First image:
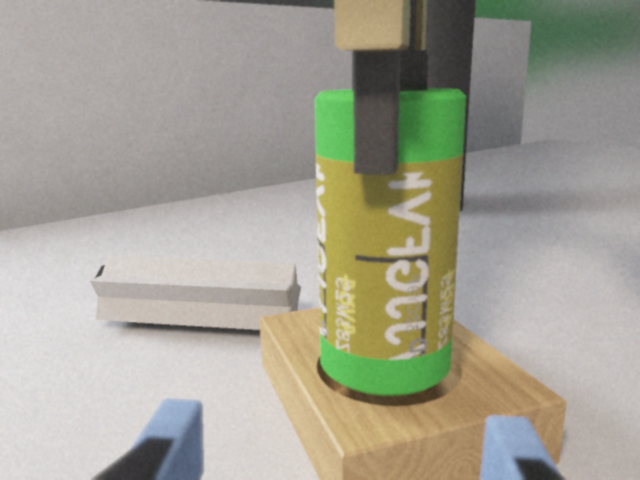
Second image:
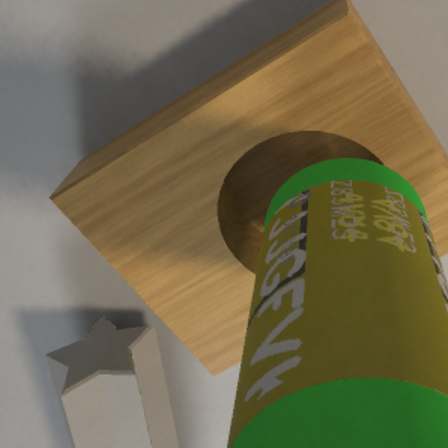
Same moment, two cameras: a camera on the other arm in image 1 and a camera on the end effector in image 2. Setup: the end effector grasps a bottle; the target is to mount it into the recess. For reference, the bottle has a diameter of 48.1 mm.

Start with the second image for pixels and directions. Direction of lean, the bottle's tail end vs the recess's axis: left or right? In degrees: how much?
0 degrees
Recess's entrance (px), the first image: (388, 364)
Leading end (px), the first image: (384, 362)
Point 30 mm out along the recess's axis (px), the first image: (389, 294)
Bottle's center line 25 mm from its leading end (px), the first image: (385, 300)
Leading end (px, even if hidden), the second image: (345, 227)
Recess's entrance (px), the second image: (309, 214)
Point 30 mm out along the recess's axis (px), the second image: (306, 276)
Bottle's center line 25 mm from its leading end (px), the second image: (349, 281)
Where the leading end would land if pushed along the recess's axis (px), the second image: (344, 214)
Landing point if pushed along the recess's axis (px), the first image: (384, 379)

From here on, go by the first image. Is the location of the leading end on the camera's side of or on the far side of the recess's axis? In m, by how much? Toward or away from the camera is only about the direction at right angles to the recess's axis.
0.011 m to the camera's side

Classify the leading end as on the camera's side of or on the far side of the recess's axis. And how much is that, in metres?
0.011 m to the camera's side
